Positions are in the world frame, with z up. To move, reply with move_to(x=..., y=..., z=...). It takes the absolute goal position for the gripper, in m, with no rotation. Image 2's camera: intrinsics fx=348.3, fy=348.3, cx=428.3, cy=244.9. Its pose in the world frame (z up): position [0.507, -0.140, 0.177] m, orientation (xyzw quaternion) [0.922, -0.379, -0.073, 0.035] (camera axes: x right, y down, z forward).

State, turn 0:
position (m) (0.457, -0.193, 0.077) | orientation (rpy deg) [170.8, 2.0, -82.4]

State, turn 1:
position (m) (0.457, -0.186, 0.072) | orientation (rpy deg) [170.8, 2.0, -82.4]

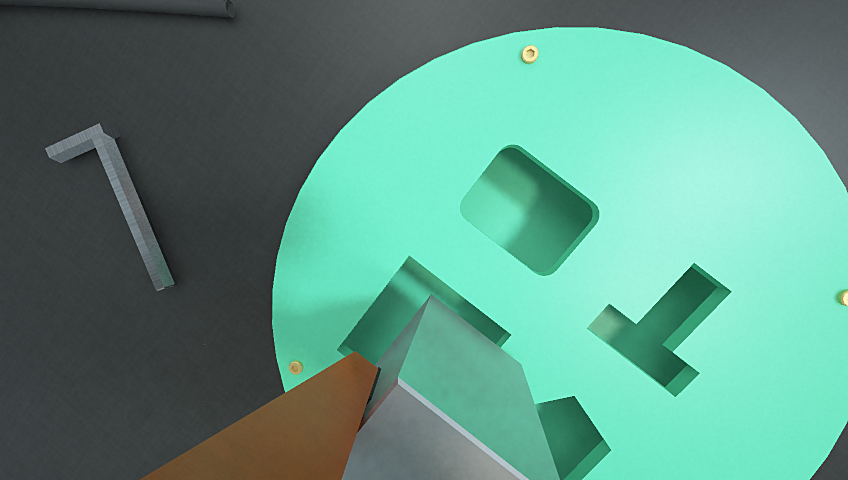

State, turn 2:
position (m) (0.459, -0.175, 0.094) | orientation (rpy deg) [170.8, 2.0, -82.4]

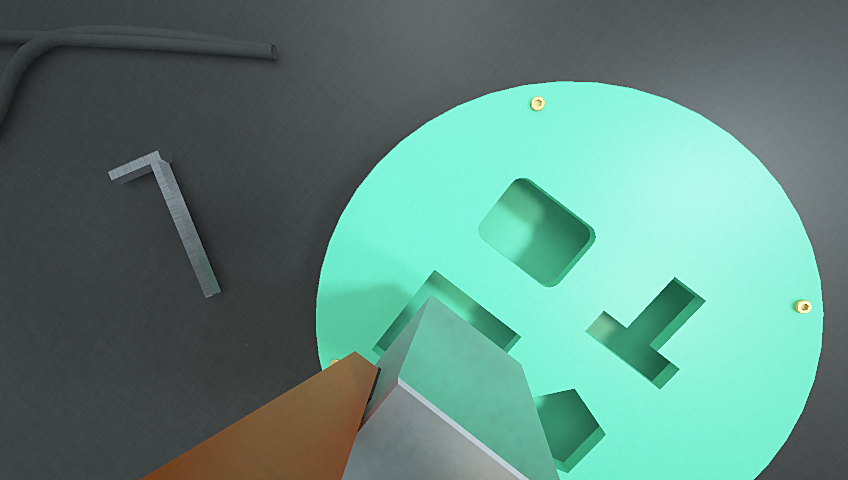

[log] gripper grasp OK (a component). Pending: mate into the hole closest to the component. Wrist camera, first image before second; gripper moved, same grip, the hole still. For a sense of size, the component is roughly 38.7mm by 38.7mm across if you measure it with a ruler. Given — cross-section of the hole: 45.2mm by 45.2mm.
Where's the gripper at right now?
(0.459, -0.175, 0.094)
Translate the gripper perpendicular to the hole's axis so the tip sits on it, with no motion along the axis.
move_to(x=0.458, y=-0.175, z=0.094)
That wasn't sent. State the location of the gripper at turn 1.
(0.457, -0.186, 0.072)
